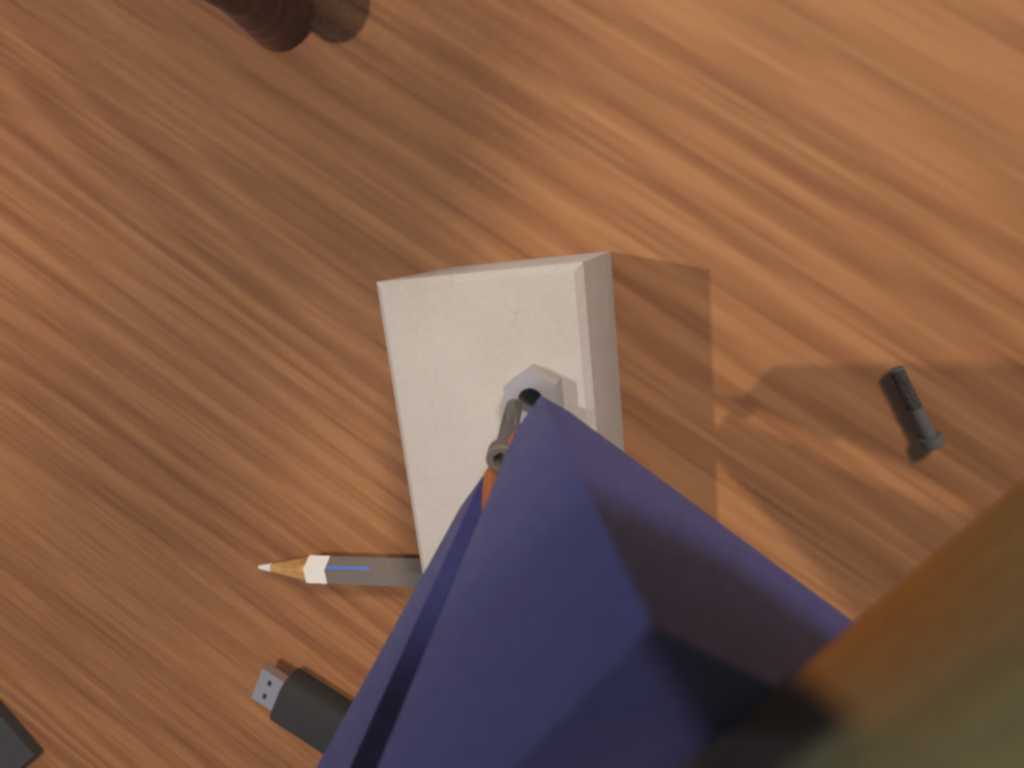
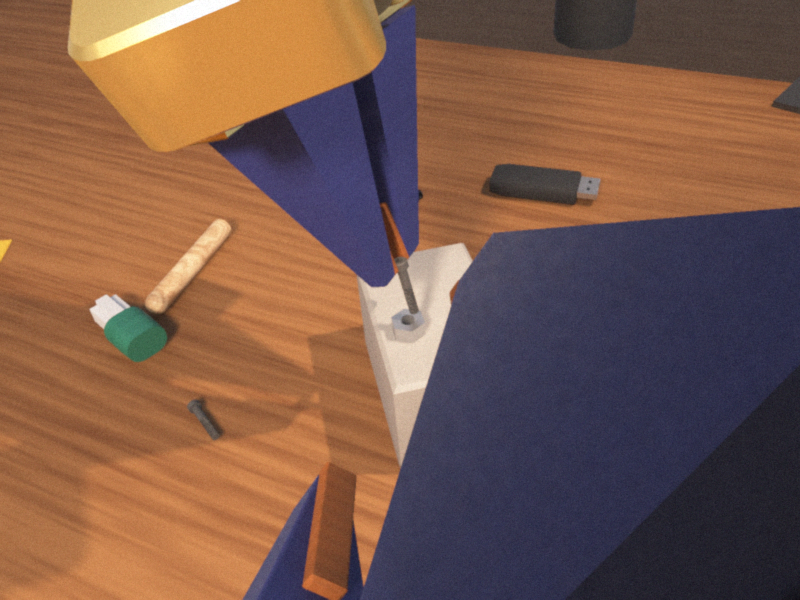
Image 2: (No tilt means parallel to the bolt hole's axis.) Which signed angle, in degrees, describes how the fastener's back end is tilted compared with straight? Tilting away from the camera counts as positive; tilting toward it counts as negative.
+7°

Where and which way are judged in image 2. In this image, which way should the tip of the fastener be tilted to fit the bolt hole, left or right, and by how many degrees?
Left, 10 degrees

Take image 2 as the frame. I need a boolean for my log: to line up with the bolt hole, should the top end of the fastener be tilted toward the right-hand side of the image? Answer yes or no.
yes

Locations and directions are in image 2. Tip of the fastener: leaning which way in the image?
Right

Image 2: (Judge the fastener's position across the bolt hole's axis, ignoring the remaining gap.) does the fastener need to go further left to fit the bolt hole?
yes
